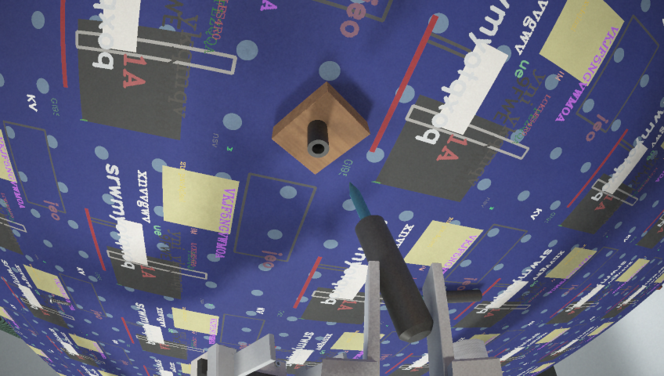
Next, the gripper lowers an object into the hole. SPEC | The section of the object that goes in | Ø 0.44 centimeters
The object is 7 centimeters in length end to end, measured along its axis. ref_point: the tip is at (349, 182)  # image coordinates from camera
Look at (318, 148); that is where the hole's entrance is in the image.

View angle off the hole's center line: 35 deg

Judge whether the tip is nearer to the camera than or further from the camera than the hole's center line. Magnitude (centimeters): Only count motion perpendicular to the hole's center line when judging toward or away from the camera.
1.00 cm further

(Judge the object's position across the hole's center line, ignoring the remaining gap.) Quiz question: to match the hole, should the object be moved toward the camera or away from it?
Toward it
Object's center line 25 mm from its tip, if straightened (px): (356, 227)

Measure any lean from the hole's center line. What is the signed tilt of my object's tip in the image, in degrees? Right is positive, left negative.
-12°

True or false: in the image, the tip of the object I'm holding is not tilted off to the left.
False
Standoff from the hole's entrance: 1.23 cm

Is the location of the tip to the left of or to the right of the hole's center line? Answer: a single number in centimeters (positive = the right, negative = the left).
1.18

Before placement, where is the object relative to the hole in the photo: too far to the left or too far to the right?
It's too far to the right.
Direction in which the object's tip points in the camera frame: [-0.26, -0.65, 0.71]
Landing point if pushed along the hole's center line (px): (347, 164)

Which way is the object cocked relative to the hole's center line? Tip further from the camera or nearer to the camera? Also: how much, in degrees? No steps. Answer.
2 deg nearer

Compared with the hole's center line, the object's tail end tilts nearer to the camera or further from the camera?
Further
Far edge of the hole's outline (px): (318, 154)
